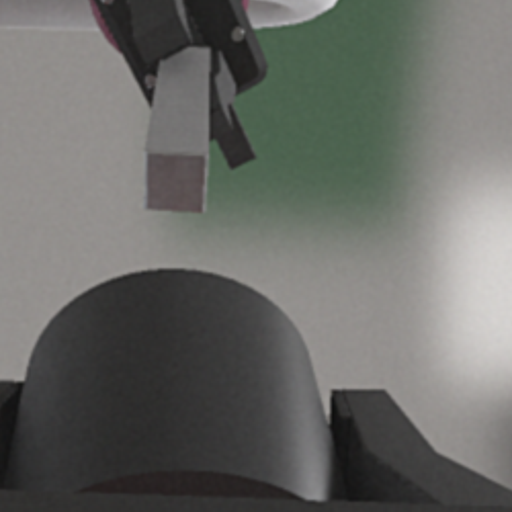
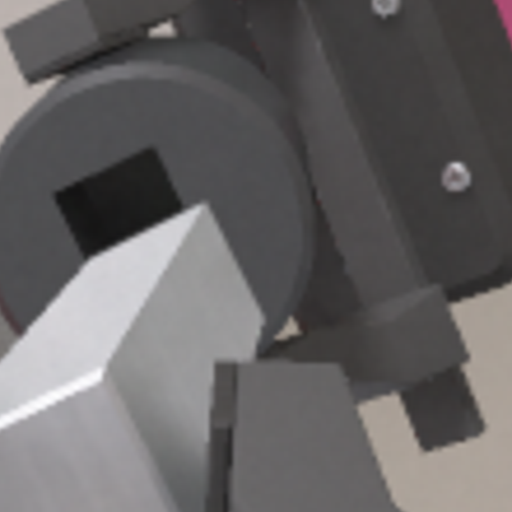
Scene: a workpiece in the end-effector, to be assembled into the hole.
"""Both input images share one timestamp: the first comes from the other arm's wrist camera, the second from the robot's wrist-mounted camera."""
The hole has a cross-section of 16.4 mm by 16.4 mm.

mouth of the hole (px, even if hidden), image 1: (188, 394)
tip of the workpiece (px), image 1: (175, 183)
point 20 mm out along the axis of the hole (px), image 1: (184, 332)
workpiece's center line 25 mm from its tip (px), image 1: (178, 144)
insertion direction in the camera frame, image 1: [0.04, 0.61, -0.79]
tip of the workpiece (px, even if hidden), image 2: (177, 287)
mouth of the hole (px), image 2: (127, 220)
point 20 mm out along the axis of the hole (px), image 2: (115, 247)
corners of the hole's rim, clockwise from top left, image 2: (51, 193), (153, 144), (203, 247), (101, 294)
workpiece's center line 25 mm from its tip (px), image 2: (155, 329)
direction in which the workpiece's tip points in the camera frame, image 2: [0.12, -0.23, 0.97]
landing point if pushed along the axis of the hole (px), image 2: (201, 191)
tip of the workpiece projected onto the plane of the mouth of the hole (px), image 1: (185, 339)
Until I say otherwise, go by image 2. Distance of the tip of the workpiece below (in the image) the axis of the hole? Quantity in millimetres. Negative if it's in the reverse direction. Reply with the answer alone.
-4
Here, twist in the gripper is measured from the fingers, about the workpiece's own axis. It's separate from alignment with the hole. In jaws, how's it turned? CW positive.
-29°
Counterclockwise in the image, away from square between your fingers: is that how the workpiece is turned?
Yes
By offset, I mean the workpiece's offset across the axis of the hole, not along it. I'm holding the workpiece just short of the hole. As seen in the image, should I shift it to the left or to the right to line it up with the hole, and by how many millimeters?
To the left, 11 mm
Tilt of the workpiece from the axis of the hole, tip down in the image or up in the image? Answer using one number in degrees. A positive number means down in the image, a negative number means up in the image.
3
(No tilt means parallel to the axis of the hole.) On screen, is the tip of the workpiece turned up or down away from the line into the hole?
down
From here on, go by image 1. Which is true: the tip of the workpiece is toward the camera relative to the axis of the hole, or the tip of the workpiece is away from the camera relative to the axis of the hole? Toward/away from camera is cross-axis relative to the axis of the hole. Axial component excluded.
toward
